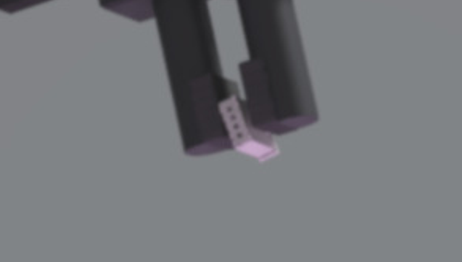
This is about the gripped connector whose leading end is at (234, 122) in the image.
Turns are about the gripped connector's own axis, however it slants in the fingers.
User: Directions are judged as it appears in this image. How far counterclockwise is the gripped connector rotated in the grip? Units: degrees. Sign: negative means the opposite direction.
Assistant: 10
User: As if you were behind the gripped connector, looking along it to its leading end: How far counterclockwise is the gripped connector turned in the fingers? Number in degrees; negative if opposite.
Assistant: -10
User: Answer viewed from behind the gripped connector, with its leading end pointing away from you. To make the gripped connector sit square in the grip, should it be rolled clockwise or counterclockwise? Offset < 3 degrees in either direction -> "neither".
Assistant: counterclockwise
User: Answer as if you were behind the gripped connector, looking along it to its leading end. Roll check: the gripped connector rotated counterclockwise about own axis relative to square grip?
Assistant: no
